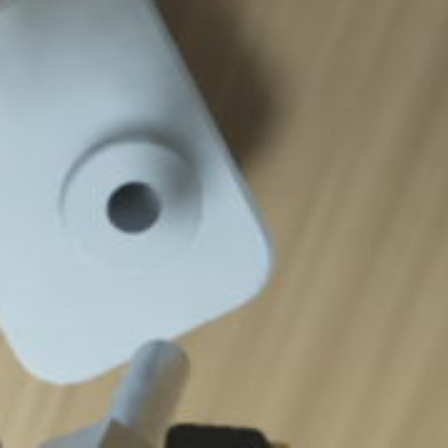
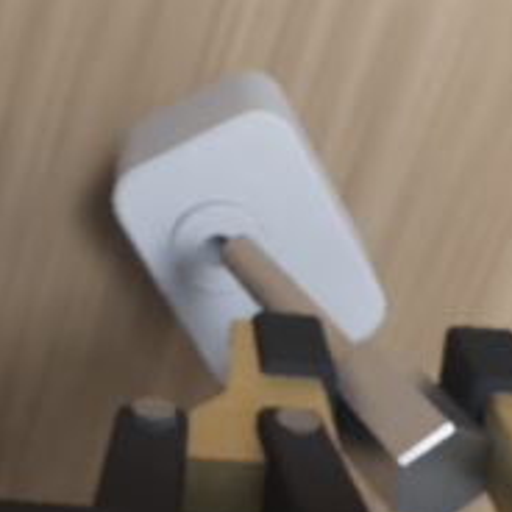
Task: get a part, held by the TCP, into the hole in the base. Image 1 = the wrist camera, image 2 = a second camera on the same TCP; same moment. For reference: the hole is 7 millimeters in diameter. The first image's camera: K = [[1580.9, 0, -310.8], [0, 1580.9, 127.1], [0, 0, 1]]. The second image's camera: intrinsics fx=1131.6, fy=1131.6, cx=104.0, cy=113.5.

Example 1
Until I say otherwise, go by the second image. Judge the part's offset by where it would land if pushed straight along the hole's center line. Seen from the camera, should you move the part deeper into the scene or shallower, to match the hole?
Deeper
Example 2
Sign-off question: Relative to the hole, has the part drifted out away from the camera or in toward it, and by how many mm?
In toward the camera, 11.4 mm
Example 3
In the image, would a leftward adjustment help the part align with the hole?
Yes
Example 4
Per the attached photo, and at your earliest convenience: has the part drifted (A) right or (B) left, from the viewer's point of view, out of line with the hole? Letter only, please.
A
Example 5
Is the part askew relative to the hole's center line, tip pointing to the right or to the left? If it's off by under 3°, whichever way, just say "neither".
Left
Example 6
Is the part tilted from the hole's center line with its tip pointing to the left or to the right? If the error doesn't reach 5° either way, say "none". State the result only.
Left
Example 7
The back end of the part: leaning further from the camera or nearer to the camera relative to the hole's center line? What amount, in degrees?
5.7° further
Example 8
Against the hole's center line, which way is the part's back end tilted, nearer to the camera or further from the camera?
Further
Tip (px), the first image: (160, 367)
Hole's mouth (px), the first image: (133, 207)
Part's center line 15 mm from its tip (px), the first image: (142, 409)
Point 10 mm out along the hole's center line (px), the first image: (152, 229)
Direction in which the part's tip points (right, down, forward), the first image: [0.40, -0.16, 0.90]
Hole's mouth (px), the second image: (218, 251)
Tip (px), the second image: (239, 252)
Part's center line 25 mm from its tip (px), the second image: (312, 333)
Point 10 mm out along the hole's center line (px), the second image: (220, 275)
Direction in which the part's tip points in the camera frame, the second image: [-0.30, -0.34, 0.89]
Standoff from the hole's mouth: 25.4 mm
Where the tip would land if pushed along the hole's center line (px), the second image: (230, 192)
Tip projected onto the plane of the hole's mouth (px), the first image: (113, 295)
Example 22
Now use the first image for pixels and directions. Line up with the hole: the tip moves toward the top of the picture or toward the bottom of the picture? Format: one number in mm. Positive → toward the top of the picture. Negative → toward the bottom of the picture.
+11.7
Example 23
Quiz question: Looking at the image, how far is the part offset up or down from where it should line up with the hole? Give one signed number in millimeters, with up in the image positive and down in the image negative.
-11.7 mm
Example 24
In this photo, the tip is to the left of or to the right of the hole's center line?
Left
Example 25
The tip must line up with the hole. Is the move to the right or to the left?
Right
